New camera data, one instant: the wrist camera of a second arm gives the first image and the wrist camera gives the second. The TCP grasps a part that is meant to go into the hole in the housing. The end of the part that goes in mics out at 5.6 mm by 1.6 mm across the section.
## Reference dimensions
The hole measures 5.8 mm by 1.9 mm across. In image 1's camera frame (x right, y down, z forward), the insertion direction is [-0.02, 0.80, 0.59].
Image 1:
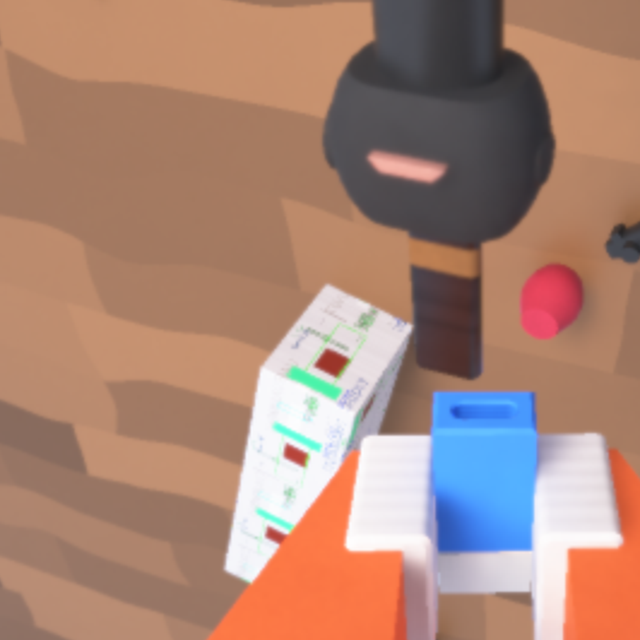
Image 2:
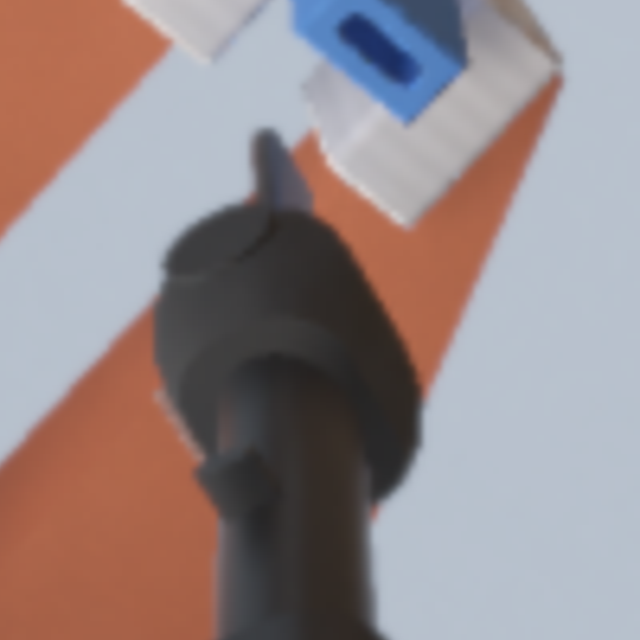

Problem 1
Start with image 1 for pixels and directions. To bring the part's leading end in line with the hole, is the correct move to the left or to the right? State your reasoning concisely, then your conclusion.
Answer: Tip at (448, 367), hole at (484, 409)
Gap along the axis ≈ 10.5 mm
Pushed straight in, it lands at (451, 457)
Its miss has a component of 33.9 px to the left
Scale that way ≈ 11.4 px/mm
Offset = 33.9 / 11.4 = 3.0 mm
=> Right
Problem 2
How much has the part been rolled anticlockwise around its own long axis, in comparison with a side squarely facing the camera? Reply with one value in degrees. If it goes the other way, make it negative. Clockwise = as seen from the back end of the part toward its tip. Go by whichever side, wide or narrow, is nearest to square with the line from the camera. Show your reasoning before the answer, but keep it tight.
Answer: Across its tip, its midline runs from (416, 359) to (481, 375)
Square to the camera, that would run from (413, 369) to (483, 366)
So it's rolled about 23° clockwise
=> -23
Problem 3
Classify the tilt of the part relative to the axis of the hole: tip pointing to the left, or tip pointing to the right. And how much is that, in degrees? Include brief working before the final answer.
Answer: Tip at (448, 367)
20 mm back along its center line: (441, 151)
If it were straight, that would be at (441, 151)
The difference has a component of 0.0 px to the left
At about 14.79 px/mm, that's 0.0 / 14.79 = 0.0 mm
Its back end leans asin(0.0 / 20) = 0° that way
=> 0°
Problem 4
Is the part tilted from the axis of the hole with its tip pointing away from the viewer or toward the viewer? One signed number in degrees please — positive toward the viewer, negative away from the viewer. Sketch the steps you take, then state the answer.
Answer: Tip at (448, 367)
20 mm back along its center line: (441, 151)
If it were straight, that would be at (441, 151)
The difference has a component of 0.0 px away from the viewer
At about 7.67 px/mm, that's 0.0 / 7.67 = 0.0 mm
Its back end leans asin(0.0 / 20) = 0° that way
=> 0
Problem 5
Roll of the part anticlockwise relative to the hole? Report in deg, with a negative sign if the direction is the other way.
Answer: -20
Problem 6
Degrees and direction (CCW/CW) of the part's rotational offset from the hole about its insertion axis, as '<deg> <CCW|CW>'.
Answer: 20 CW
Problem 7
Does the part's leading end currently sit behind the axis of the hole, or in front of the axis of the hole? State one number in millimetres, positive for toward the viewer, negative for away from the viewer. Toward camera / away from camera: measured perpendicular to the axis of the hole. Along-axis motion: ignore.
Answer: 5.5
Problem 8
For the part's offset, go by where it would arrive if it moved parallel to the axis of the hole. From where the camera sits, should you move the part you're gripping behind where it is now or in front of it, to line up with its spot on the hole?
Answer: Behind
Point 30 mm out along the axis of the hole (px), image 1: (483, 116)
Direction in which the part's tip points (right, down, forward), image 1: [-0.02, 0.80, 0.59]
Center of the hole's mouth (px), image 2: (381, 51)
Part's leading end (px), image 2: (282, 167)
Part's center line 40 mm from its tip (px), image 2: (297, 606)
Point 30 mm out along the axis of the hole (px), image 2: (411, 310)
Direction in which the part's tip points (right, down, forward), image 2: [-0.07, -0.44, 0.89]
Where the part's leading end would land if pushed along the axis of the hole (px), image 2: (279, 86)
